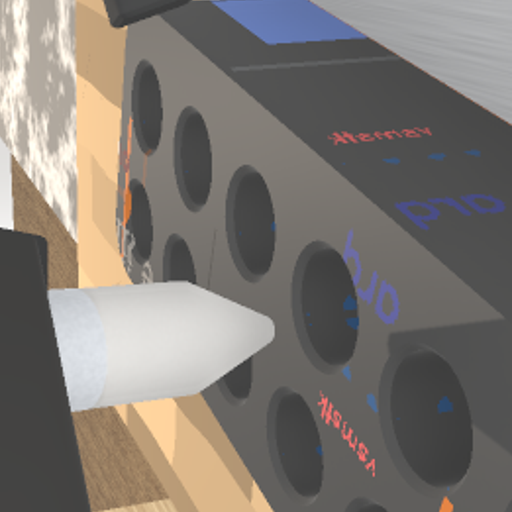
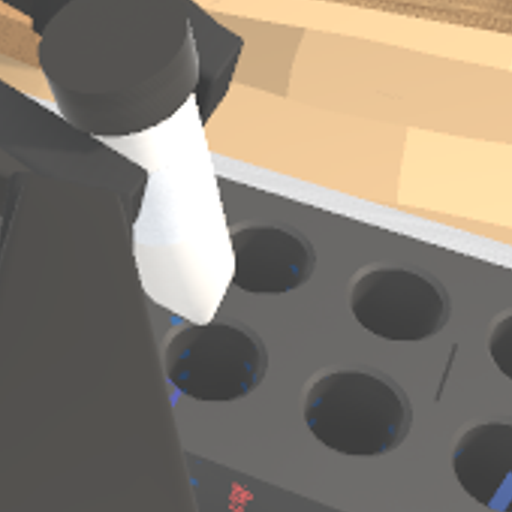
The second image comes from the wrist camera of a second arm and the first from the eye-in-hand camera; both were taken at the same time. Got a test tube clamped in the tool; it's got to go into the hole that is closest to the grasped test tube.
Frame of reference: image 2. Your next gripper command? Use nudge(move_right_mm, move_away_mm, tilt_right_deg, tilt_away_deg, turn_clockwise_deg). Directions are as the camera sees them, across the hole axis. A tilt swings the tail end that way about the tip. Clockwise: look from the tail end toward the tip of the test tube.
nudge(2.7, -1.3, 13, 6, 0)
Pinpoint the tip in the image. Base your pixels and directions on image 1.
(265,329)
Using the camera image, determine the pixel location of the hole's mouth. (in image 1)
(322,308)
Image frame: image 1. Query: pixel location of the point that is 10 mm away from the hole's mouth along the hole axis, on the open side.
(262,316)
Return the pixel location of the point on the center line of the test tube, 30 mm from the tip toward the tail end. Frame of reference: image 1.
(86,348)
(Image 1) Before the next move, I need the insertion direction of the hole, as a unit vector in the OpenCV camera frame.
[0.96, -0.14, 0.23]
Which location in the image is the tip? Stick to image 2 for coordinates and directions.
(202,315)
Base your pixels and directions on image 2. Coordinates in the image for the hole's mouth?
(213,357)
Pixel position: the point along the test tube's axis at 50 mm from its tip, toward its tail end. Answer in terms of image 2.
(137,115)
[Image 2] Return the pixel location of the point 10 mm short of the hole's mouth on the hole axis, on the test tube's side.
(216,324)
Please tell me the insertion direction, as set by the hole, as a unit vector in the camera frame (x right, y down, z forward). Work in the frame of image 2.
[-0.01, 0.56, 0.83]
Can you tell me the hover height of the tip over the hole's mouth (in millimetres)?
10.7 mm
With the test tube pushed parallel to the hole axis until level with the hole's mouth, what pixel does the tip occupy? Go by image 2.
(199,350)
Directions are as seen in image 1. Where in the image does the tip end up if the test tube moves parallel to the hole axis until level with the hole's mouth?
(331,320)
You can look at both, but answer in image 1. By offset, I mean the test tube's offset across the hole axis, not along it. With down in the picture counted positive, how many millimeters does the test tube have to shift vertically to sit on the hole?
-2.0 mm
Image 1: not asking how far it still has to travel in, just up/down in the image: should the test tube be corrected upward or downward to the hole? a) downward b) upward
b
